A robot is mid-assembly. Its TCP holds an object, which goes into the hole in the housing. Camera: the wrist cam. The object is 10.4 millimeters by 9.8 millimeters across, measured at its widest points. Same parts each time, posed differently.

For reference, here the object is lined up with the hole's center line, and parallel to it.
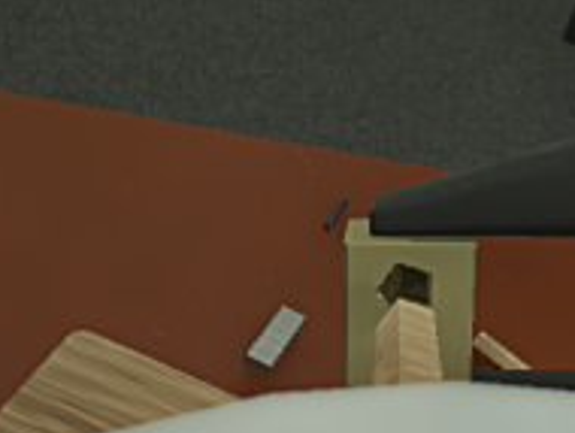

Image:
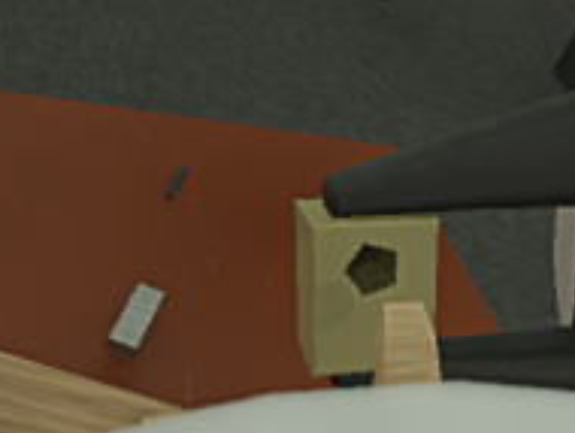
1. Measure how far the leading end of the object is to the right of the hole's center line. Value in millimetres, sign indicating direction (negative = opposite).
0.5
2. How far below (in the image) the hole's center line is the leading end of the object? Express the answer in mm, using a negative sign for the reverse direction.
2.5

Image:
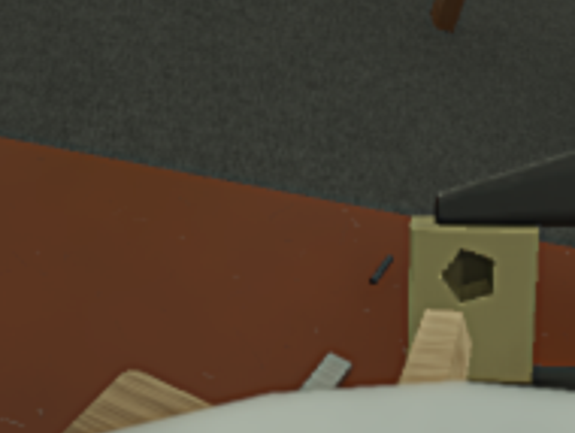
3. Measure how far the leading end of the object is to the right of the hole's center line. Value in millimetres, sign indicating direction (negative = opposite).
-5.8
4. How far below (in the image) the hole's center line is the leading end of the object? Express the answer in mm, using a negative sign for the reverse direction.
5.7

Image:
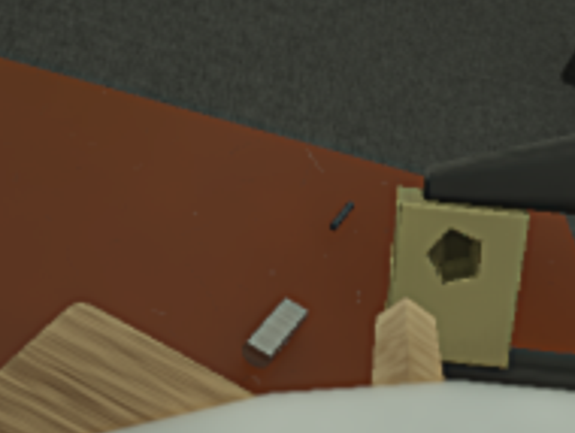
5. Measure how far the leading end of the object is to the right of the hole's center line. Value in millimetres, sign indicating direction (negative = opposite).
-10.5
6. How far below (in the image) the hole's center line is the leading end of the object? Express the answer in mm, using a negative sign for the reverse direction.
7.0

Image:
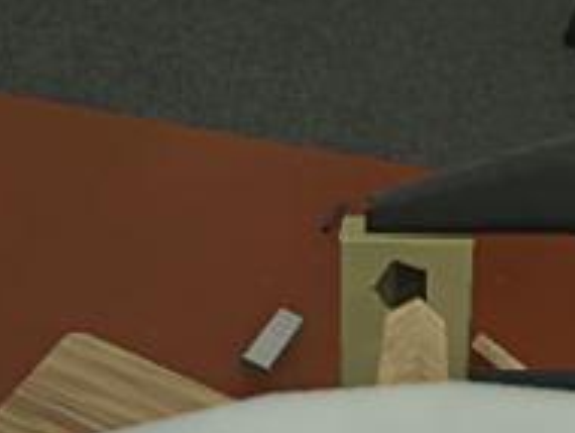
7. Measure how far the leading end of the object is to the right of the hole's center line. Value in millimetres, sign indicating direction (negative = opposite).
2.0
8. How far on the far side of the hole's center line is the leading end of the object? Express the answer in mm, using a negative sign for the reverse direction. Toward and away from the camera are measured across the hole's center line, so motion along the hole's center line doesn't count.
1.5
